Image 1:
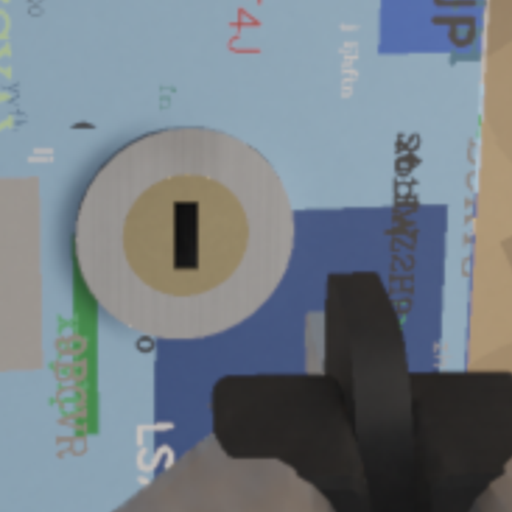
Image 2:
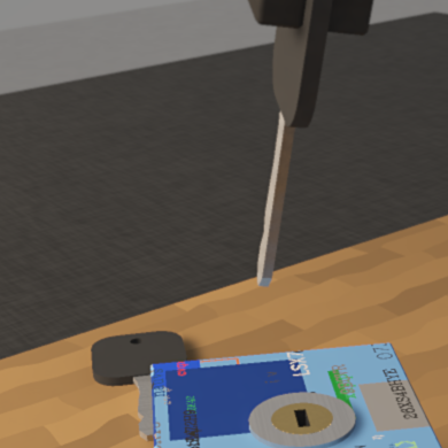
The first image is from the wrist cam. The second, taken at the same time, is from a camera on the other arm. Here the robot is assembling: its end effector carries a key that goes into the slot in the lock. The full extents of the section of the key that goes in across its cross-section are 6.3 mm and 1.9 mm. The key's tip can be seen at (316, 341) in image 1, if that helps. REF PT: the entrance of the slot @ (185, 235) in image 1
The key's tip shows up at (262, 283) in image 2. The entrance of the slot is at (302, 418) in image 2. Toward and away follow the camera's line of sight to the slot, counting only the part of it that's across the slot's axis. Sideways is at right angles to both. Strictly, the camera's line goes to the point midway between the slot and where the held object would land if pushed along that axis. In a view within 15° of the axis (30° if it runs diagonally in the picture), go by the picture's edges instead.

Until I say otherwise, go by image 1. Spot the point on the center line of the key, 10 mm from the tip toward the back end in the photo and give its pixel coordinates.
(324, 370)

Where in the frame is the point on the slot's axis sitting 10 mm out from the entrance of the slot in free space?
(202, 267)

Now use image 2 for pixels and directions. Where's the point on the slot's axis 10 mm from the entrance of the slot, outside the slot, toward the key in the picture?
(300, 373)

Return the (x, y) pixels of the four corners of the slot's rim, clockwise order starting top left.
(293, 410), (305, 409), (310, 426), (298, 427)

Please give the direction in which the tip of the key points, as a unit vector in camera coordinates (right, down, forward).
[-0.14, 0.80, 0.58]

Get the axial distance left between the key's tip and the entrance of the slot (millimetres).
29.4

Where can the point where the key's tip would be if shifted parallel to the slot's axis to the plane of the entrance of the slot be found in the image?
(269, 420)

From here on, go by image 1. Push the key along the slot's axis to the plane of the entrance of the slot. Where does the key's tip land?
(251, 236)

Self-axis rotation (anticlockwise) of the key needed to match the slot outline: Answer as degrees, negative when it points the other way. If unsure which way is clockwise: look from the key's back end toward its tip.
-1

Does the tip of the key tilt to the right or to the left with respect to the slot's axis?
Right

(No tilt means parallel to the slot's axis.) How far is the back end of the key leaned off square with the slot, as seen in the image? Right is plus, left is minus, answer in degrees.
-5°

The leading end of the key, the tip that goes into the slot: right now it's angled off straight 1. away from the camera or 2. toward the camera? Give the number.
1

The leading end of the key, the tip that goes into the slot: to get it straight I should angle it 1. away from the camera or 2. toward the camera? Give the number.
2

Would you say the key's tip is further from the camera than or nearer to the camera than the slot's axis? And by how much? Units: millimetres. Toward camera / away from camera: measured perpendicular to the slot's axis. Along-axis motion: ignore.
3.4 mm further

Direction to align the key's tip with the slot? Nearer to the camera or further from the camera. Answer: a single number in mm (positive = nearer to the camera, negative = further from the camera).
3.4
